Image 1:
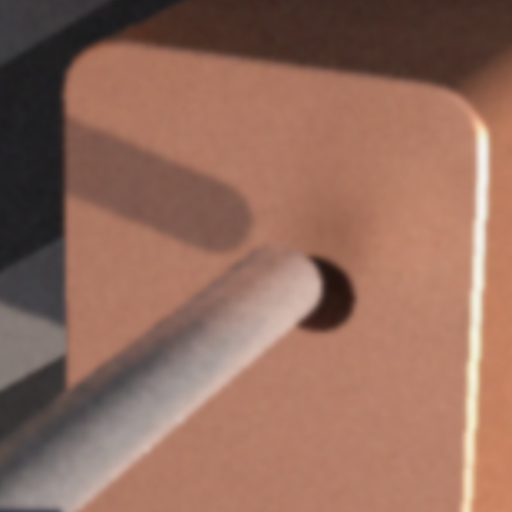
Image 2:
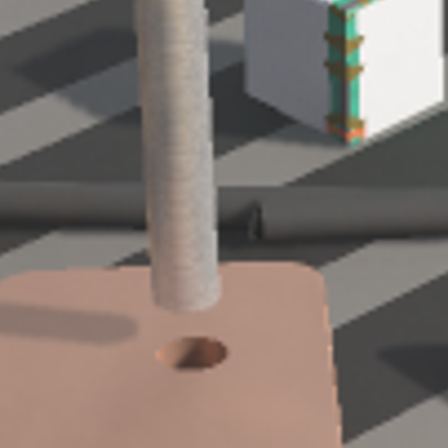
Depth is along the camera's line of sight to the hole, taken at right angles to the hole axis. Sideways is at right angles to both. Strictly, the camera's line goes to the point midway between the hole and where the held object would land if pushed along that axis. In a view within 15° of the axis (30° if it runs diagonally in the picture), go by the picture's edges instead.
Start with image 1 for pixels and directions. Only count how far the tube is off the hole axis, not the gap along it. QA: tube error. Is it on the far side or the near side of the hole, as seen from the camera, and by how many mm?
Near side, 2.3 mm
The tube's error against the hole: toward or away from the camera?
Toward
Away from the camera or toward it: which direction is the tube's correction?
Away from the camera.
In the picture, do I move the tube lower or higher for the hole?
Move it lower in the picture.
